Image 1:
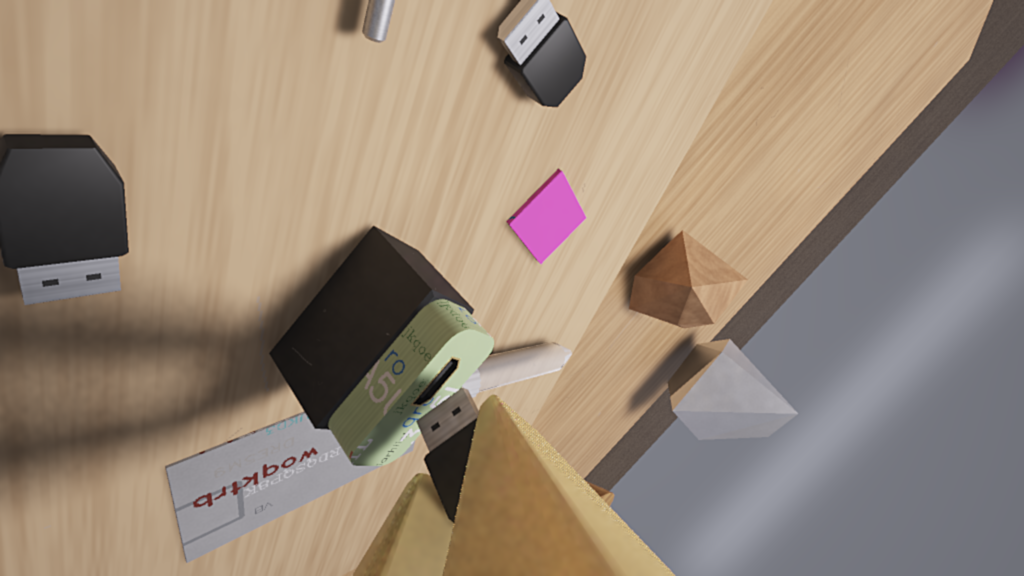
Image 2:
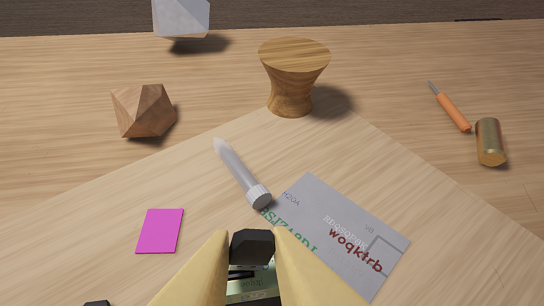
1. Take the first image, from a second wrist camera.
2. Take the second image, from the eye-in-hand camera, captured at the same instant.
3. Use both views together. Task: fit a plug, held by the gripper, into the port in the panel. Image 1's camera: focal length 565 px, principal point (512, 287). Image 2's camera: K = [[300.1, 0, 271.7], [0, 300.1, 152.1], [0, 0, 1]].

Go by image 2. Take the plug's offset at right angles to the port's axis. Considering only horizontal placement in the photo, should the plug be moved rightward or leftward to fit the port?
It should be moved leftward.
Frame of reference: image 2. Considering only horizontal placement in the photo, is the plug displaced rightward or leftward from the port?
It's displaced rightward.
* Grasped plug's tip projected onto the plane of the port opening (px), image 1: (433, 392)
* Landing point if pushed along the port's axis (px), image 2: (244, 269)
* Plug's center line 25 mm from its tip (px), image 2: (255, 240)
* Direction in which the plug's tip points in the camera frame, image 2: [-0.23, 0.67, 0.71]
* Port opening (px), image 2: (238, 274)
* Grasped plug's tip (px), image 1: (443, 405)
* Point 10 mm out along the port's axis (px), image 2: (237, 264)
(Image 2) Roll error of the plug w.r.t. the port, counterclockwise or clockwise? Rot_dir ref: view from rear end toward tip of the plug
Clockwise
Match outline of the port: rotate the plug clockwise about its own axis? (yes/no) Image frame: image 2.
No
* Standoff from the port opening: 0.0042 m
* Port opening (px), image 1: (438, 382)
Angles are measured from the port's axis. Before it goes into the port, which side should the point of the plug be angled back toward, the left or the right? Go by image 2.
It should be angled back toward the right.
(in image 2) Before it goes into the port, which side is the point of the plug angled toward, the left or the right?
It's angled toward the left.
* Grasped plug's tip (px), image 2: (244, 265)
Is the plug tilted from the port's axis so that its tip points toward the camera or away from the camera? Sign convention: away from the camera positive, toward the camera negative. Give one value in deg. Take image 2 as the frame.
3
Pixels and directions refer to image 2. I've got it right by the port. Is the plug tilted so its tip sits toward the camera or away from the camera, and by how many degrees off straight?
Tip away from the camera, 3°
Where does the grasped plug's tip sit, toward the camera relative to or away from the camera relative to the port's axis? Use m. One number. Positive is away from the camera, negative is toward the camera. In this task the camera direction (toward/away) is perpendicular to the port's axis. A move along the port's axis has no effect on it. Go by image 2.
0.0018
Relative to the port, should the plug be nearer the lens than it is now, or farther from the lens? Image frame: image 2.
Nearer
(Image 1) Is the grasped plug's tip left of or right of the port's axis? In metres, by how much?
Left, 0.0023 m
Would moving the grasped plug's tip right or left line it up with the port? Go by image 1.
Right
